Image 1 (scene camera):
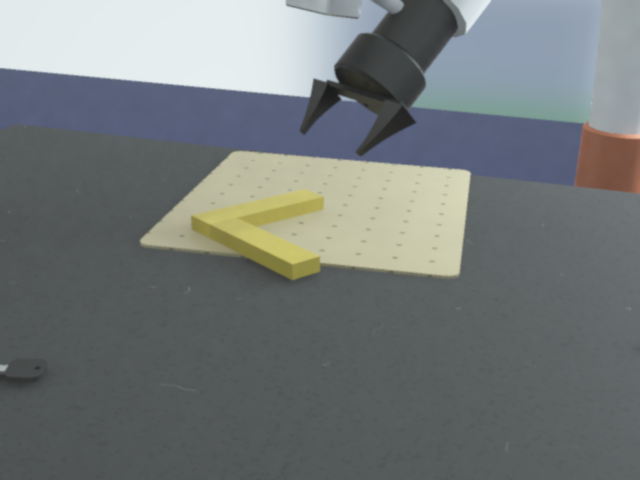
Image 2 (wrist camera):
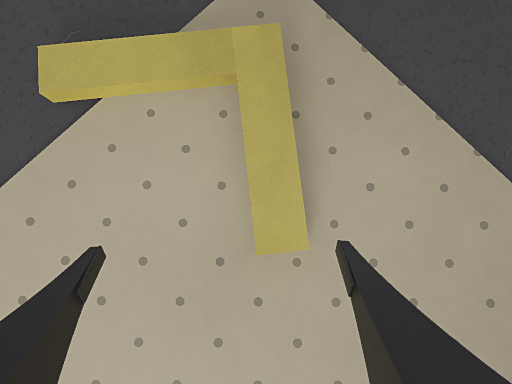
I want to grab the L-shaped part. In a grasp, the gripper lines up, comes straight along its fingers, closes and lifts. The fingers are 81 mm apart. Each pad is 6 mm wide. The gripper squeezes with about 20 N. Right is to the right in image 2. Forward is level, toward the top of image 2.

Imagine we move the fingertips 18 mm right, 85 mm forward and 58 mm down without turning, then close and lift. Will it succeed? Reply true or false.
true
